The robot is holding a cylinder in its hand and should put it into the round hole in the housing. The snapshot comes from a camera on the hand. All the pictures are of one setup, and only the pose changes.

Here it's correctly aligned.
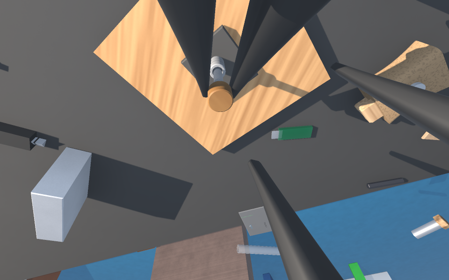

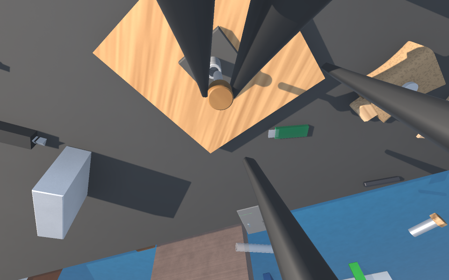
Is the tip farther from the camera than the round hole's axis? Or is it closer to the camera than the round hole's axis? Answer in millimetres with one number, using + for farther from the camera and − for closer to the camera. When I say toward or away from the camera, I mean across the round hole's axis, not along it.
0.2
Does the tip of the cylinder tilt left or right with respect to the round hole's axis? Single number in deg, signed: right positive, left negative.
0
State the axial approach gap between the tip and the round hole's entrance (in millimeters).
4.5 mm

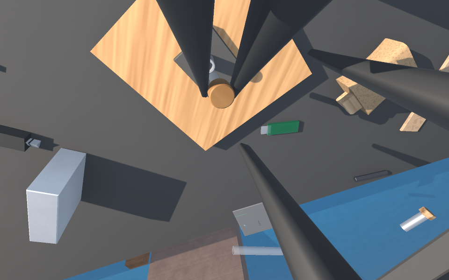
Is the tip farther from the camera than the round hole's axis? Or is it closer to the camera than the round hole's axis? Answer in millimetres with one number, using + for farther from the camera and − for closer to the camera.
1.8
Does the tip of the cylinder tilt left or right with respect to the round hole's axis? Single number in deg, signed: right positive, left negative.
-4
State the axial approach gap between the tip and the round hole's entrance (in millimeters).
13.6 mm

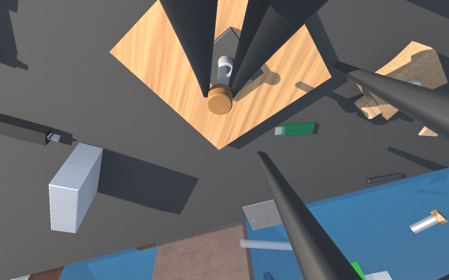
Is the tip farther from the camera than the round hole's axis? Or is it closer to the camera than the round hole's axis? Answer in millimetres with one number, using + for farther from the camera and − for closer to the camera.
-4.6
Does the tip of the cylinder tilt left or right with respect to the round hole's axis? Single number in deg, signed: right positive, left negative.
6
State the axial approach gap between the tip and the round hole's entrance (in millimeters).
10.6 mm

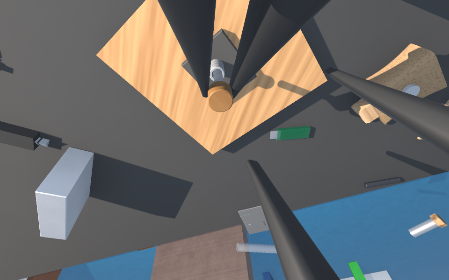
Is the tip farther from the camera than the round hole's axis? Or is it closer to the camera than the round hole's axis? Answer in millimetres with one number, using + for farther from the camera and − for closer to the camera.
-2.5
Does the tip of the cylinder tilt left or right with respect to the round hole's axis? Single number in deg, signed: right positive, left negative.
0
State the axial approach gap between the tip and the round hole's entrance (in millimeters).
4.2 mm

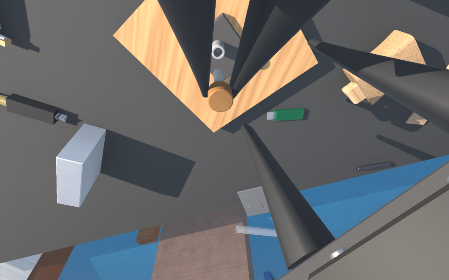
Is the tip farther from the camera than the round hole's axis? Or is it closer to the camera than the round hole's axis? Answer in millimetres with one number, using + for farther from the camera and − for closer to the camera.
2.1
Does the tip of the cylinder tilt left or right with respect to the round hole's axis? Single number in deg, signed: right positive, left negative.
-1
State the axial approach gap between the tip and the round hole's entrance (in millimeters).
29.4 mm

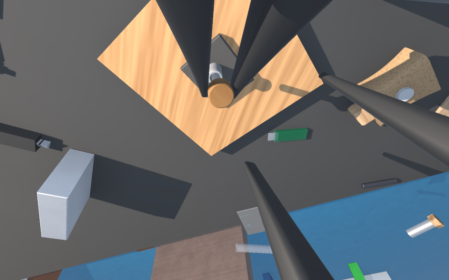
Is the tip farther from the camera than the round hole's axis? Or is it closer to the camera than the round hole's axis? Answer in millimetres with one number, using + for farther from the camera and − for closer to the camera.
-3.0
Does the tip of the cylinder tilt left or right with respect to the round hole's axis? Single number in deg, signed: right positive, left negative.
-3
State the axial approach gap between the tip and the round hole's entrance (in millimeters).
5.8 mm

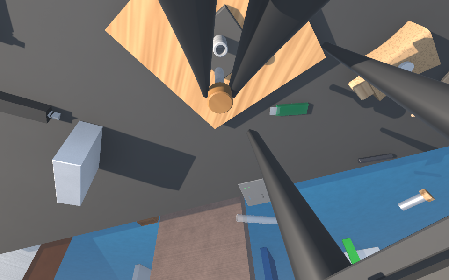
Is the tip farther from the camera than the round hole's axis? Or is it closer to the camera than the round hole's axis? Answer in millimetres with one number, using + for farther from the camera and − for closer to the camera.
3.8
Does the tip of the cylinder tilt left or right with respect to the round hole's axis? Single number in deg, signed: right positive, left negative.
1
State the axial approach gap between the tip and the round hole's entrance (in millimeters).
20.0 mm
